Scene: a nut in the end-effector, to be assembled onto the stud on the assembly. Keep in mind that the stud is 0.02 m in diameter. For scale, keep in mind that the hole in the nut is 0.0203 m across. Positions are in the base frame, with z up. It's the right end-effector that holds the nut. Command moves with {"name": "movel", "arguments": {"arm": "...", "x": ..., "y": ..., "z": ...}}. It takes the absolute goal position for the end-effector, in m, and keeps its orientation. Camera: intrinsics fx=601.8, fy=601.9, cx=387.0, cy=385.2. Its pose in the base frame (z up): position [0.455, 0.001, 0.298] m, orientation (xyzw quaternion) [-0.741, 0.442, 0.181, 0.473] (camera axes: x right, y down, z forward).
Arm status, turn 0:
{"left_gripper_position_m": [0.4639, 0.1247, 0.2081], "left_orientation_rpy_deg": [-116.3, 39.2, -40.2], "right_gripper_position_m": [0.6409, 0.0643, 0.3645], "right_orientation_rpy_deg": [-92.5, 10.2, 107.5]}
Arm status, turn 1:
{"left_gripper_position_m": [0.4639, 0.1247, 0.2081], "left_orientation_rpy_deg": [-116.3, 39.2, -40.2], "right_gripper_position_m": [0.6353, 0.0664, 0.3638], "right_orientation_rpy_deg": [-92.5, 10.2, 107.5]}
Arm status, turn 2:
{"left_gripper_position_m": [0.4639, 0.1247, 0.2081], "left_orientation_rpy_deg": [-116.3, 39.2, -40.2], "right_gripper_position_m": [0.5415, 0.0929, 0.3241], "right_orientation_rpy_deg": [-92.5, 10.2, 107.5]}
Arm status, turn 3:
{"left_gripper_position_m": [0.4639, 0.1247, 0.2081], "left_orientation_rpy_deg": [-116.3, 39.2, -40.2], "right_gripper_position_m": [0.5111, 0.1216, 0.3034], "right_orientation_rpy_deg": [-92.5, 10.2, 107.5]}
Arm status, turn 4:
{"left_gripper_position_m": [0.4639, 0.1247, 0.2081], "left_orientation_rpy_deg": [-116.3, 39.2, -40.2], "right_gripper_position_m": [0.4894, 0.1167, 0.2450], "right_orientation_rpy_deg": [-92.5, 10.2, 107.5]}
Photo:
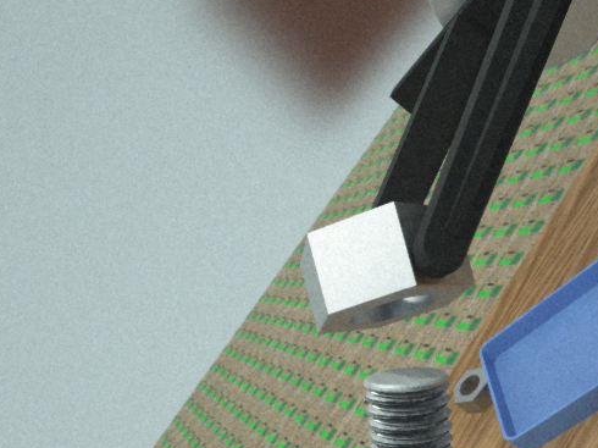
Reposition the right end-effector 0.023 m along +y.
{"name": "movel", "arguments": {"arm": "right", "x": 0.4894, "y": 0.1397, "z": 0.2450}}
